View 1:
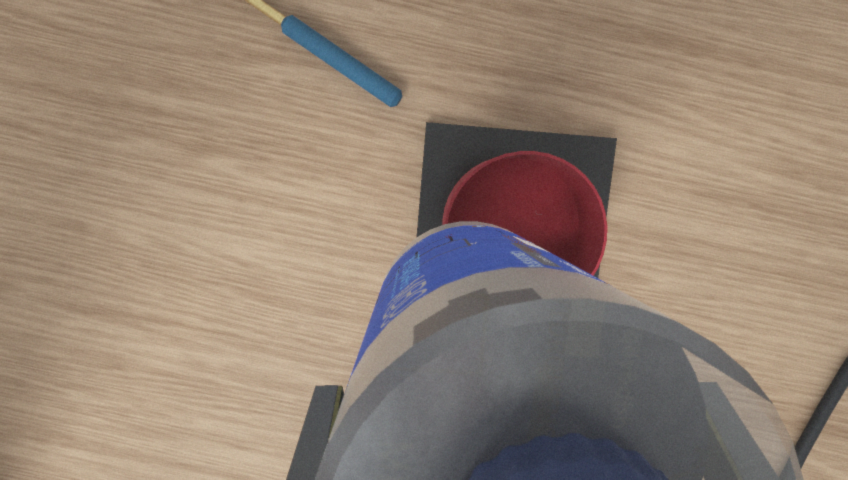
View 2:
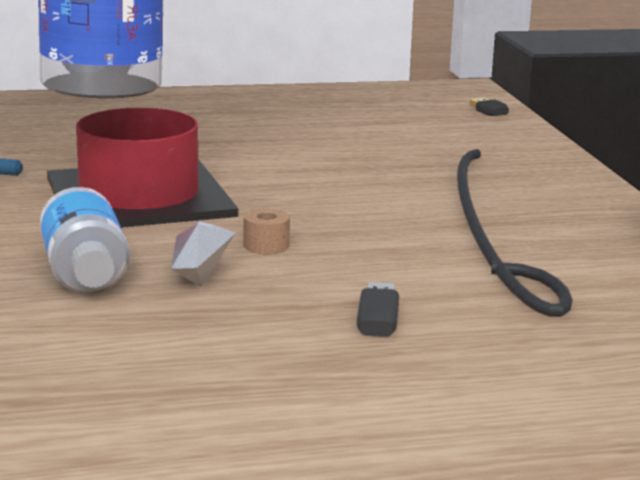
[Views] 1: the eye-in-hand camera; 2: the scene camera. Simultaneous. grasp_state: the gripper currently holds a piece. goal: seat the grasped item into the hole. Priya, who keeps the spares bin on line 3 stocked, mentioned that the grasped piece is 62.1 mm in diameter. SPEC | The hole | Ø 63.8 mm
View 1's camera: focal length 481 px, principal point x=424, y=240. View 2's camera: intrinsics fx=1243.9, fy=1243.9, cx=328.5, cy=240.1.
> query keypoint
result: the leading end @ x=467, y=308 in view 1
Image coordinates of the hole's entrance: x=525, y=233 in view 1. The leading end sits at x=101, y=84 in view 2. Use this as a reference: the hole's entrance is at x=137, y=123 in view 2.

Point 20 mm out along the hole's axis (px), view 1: x=535, y=240
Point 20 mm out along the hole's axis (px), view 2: x=136, y=87
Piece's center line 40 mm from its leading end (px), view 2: x=101, y=7
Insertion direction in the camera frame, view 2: [-0.03, 0.93, 0.37]
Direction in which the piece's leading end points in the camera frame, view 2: [-0.06, 0.94, 0.35]
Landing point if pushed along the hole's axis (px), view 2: x=103, y=139
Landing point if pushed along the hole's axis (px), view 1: x=462, y=289
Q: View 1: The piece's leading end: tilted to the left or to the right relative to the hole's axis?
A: Left
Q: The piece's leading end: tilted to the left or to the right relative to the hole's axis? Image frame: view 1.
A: Left
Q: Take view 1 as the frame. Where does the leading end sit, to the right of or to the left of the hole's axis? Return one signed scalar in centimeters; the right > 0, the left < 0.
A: -2.5
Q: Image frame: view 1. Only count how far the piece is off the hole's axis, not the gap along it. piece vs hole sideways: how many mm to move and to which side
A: 25 mm, right
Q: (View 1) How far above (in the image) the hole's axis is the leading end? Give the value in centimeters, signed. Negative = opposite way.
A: -2.3
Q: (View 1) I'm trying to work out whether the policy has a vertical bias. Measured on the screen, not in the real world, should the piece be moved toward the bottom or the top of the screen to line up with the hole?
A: Top
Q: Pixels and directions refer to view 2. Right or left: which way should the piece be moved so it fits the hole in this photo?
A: right
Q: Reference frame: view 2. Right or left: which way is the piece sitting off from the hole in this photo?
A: left
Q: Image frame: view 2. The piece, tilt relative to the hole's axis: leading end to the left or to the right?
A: Left
